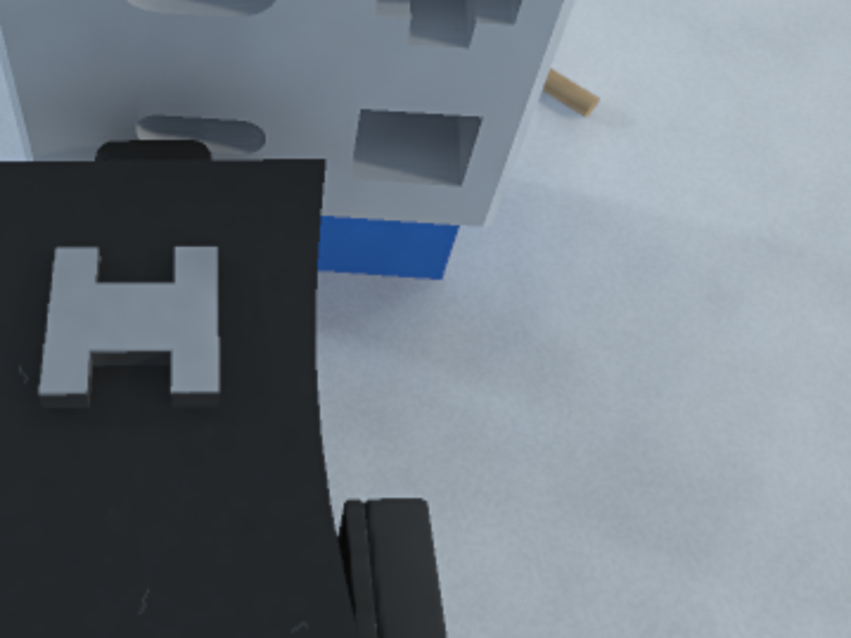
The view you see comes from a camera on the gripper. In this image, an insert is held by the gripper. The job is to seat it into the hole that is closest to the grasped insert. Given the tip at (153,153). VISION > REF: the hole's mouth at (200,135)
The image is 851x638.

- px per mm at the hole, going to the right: 8.7

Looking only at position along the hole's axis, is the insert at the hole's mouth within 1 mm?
yes
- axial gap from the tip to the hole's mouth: 0.9 mm
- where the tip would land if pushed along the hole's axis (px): (154,147)

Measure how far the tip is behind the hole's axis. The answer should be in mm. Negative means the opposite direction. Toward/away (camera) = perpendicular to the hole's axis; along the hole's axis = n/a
+3.7

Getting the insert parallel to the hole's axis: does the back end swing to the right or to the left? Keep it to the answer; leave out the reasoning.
left

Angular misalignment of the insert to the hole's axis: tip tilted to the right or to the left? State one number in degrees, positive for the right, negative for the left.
-5

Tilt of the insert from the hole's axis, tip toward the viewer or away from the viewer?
away

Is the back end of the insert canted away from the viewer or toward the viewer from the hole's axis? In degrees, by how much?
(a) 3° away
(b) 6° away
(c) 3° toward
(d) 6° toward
d

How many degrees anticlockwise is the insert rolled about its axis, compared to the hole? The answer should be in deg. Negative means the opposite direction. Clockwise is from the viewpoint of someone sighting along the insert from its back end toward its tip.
0
